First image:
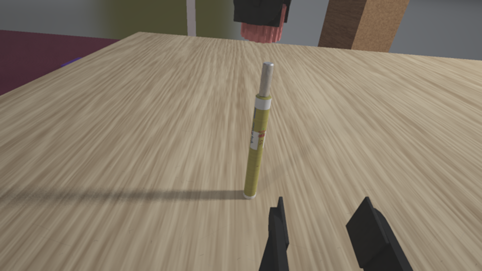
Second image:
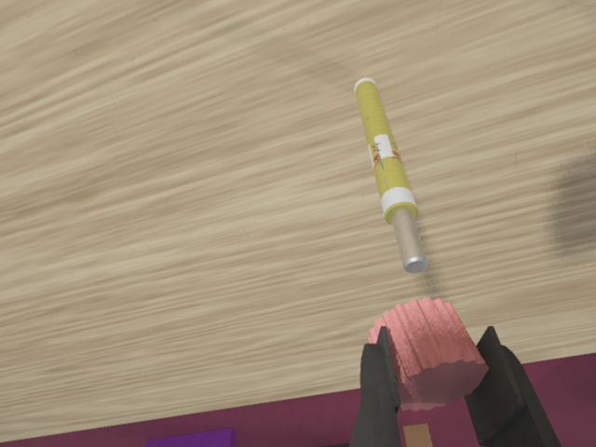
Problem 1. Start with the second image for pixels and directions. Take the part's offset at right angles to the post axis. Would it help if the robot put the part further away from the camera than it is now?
No

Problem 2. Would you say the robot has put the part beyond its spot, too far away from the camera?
Yes

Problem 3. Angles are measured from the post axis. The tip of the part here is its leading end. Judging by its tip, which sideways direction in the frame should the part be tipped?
Right

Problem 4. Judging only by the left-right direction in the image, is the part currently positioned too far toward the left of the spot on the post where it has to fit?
Yes

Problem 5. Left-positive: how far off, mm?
5 mm

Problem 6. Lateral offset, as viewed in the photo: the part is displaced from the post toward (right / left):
Left
